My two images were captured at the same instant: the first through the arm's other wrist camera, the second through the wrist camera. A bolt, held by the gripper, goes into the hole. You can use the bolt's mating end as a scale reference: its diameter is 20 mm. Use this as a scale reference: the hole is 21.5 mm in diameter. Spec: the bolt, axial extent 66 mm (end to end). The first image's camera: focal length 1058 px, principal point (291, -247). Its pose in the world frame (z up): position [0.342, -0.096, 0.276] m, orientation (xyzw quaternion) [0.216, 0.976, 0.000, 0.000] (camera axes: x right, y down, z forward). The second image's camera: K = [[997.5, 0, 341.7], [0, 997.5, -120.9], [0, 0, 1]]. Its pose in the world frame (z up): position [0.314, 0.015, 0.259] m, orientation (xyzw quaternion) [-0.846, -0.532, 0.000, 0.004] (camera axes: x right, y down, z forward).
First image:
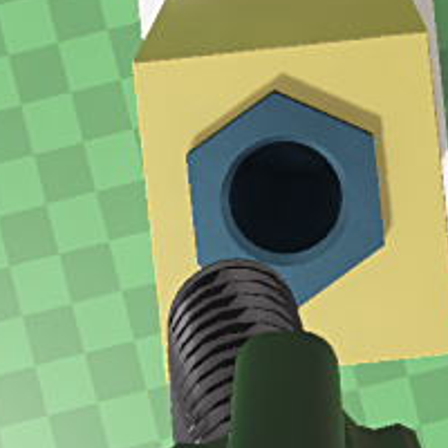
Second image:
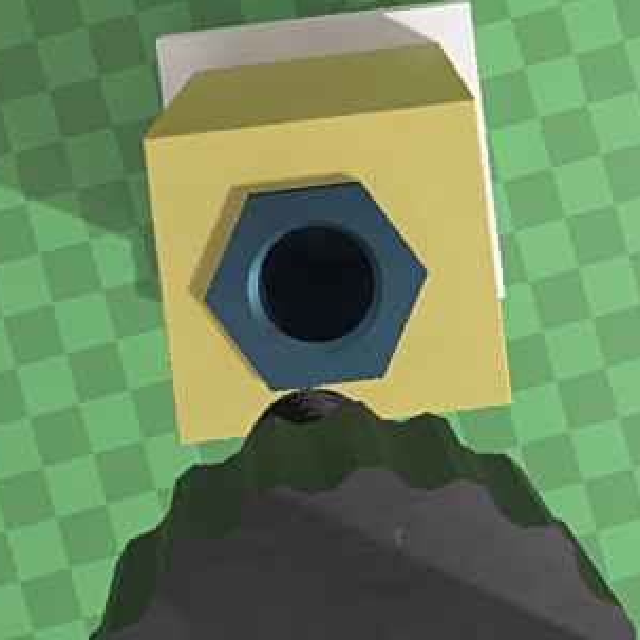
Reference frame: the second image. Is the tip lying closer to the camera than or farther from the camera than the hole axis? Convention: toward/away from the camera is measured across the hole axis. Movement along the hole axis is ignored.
farther

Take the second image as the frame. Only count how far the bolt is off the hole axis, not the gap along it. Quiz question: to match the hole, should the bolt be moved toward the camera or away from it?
Toward it

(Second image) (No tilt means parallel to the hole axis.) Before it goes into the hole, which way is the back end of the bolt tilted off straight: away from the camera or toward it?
The back end is tilted 10° toward the camera.

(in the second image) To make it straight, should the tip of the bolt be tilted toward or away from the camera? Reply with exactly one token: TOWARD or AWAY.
TOWARD
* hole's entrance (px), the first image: (285, 201)
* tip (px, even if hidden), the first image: (231, 317)
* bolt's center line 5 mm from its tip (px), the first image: (235, 338)
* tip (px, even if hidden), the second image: (311, 459)
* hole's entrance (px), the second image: (315, 287)
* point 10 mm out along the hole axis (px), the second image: (314, 311)
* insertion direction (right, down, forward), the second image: [0.00, 0.01, 1.00]
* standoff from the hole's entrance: 40.5 mm
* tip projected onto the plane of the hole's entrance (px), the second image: (317, 331)
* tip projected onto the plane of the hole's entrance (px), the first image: (243, 202)

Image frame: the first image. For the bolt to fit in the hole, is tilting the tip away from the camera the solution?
Yes

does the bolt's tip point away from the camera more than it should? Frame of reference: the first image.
no
